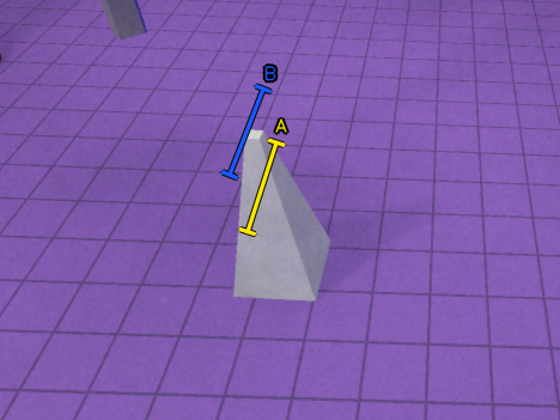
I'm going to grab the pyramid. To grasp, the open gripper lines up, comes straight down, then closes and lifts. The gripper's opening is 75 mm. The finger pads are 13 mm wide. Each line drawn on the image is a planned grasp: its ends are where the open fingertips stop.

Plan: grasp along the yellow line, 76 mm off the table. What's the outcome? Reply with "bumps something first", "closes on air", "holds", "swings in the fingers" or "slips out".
holds
